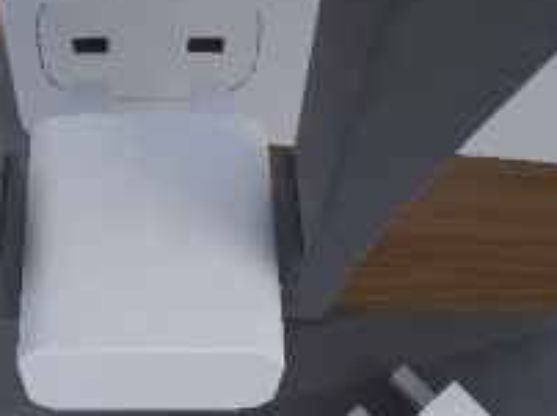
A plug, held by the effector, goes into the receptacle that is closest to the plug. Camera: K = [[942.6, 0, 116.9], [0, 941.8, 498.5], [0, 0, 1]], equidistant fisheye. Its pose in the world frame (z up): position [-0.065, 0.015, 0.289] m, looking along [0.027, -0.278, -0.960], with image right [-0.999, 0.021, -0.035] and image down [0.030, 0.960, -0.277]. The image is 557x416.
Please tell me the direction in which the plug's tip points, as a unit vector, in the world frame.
[-0.03, -1.00, 0.00]

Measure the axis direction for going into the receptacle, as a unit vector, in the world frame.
[-0.03, -1.00, 0.00]

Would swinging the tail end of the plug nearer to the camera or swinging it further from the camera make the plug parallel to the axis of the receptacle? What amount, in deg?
0°

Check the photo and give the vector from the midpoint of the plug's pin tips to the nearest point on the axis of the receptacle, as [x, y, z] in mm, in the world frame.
[-0.1, 0.0, 0.2]

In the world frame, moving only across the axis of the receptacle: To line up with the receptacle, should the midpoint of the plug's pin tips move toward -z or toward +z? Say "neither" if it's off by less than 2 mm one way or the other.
neither

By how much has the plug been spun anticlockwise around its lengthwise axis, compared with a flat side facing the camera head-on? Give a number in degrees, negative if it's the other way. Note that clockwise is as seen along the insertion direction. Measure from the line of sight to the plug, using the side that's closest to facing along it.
0

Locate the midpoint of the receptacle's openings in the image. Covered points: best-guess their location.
(148, 44)

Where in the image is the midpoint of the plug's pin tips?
(148, 85)

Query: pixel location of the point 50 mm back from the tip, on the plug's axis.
(150, 321)

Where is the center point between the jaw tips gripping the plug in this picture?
(150, 273)

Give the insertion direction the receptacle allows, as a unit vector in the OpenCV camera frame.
[0.01, -0.96, 0.28]

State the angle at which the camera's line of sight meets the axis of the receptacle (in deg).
46°

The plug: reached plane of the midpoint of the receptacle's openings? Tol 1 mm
No

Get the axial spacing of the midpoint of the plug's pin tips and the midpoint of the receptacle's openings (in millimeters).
10.4 mm

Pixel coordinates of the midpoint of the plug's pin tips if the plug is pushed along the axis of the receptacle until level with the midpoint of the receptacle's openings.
(147, 45)
